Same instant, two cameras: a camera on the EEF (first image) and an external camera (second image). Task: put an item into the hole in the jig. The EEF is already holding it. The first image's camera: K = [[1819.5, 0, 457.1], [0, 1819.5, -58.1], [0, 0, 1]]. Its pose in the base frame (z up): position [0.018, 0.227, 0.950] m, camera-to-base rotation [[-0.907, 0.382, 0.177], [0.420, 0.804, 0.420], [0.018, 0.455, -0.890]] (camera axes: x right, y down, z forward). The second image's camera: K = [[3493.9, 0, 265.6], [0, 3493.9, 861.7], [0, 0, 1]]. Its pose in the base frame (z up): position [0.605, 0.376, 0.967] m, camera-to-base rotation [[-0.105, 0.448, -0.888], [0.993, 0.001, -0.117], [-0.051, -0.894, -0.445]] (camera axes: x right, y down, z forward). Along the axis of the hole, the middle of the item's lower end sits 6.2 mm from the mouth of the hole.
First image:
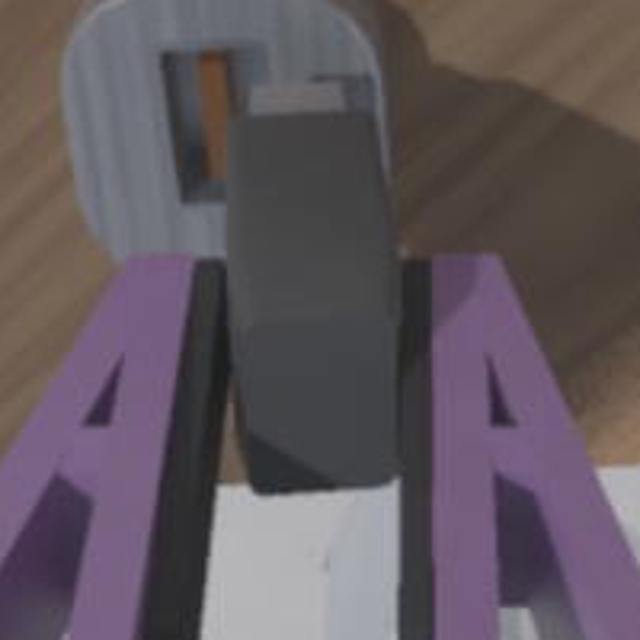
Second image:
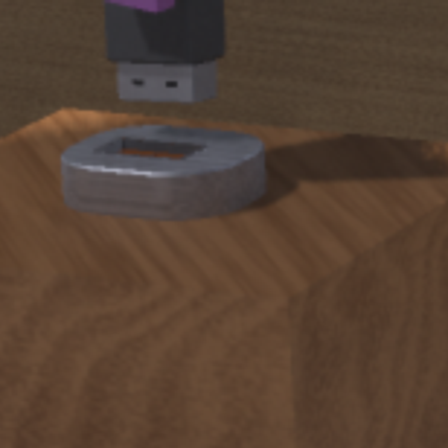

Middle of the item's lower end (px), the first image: (298, 161)
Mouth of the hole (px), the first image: (216, 127)
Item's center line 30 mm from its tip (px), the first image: (321, 404)
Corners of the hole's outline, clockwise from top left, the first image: (158, 51), (254, 46), (271, 200), (179, 204)
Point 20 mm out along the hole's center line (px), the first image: (188, 278)
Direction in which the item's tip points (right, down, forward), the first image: [-0.13, -0.41, 0.90]
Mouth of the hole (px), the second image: (150, 148)
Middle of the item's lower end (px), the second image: (168, 98)
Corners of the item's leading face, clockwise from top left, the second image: (118, 99), (143, 93), (217, 97), (193, 103)
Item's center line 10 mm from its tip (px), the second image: (165, 34)
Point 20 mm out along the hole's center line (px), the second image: (141, 21)
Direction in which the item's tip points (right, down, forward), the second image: [0.03, 0.94, 0.34]
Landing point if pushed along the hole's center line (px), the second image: (170, 137)
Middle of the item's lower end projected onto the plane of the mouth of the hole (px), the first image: (302, 118)
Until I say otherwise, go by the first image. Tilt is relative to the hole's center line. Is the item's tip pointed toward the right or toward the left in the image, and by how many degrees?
Toward the left, 6°
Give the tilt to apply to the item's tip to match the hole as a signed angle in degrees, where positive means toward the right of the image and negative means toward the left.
+6°
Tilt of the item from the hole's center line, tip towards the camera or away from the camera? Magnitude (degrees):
Away, 4 deg
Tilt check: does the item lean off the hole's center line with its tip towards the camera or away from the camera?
Away
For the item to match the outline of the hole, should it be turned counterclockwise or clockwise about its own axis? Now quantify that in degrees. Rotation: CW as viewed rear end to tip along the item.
Counterclockwise, 4 deg
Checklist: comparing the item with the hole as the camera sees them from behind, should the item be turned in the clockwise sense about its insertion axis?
No
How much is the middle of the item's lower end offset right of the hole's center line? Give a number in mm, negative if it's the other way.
6.9
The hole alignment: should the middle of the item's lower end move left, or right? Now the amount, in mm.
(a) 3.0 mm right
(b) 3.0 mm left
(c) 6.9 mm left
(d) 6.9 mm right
c
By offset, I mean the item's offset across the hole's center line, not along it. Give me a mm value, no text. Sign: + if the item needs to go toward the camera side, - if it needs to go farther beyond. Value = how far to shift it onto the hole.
-2.0
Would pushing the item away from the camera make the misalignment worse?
No
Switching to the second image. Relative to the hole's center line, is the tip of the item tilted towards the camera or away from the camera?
Towards
